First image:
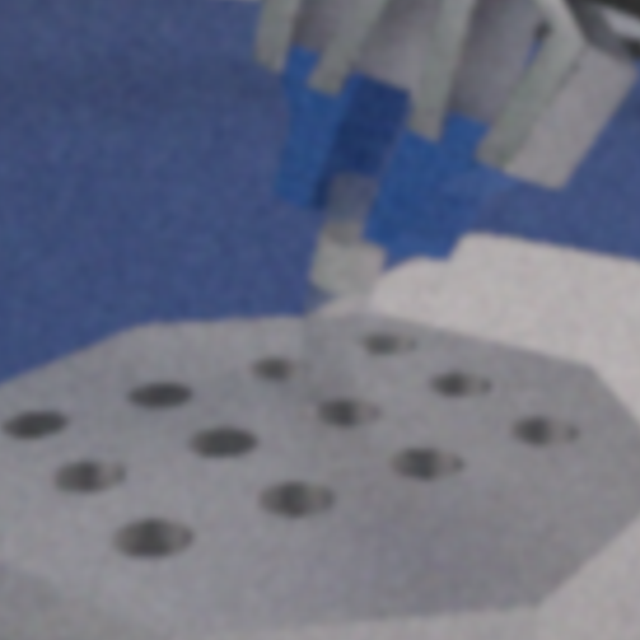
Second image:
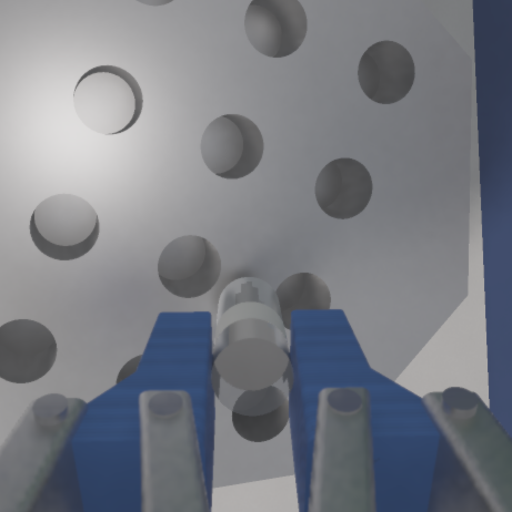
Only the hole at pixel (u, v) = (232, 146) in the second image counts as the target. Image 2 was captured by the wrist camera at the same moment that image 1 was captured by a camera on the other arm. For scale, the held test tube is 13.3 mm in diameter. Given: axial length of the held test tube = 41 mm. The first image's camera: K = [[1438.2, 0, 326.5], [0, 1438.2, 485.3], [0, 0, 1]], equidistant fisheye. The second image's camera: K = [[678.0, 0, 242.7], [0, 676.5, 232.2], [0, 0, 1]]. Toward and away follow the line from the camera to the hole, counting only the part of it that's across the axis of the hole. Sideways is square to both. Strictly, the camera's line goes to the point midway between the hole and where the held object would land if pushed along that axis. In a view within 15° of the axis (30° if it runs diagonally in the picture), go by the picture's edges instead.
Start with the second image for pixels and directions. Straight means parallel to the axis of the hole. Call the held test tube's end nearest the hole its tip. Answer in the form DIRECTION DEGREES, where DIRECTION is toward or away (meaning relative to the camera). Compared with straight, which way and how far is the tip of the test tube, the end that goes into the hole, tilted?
away 11
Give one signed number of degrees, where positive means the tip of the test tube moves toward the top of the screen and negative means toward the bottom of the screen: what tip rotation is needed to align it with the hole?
-8
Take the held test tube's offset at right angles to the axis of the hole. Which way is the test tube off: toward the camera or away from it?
Away from the camera, 20.3 mm.
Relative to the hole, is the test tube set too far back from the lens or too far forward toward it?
Too far back from the lens, 20.3 mm.
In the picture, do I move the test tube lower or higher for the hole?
Move it higher in the picture.
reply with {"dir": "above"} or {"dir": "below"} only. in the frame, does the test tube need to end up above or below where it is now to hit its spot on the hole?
{"dir": "above"}
